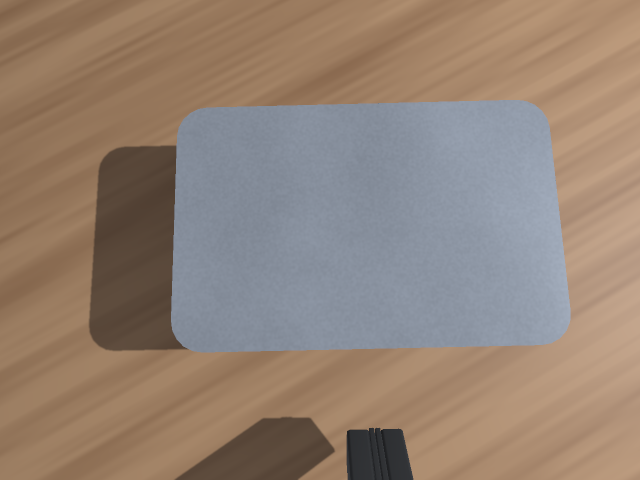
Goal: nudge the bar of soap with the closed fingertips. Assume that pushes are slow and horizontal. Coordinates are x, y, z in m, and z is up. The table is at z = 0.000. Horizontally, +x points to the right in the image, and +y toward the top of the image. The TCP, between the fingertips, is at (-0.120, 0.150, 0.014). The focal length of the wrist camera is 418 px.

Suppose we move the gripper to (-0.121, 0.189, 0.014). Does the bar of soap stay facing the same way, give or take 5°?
Yes

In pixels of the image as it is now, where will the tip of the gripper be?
(363, 261)
